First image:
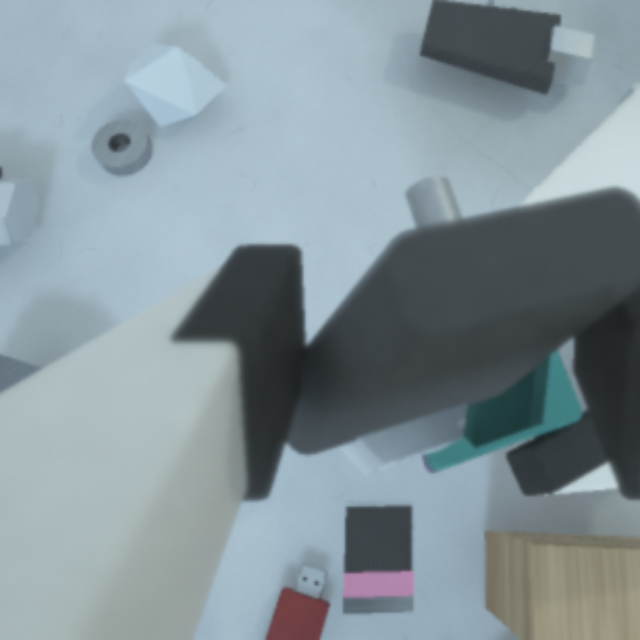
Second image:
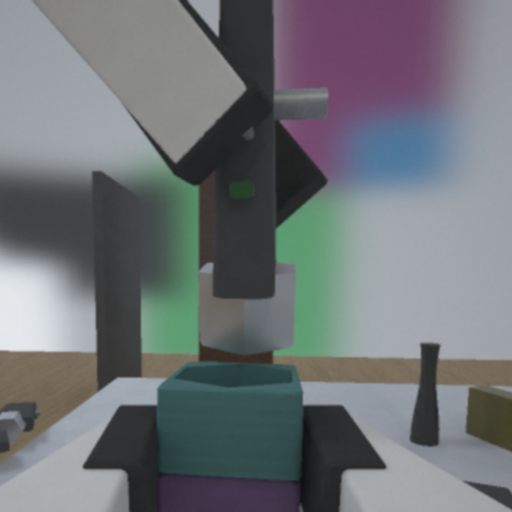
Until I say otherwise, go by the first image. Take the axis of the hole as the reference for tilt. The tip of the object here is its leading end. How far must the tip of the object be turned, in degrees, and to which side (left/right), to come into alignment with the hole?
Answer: 11 degrees, right

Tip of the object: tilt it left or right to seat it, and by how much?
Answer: Right by 11°

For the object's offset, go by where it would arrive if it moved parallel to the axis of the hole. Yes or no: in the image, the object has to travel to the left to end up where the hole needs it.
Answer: No

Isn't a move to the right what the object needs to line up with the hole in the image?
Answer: Yes

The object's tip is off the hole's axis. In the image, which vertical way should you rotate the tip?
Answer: Up

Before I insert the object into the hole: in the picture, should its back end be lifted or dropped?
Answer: Dropped

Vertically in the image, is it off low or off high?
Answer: Low

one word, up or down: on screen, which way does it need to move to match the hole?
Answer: up

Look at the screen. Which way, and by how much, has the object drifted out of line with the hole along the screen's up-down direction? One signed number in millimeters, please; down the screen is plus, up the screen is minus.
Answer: +4.9 mm
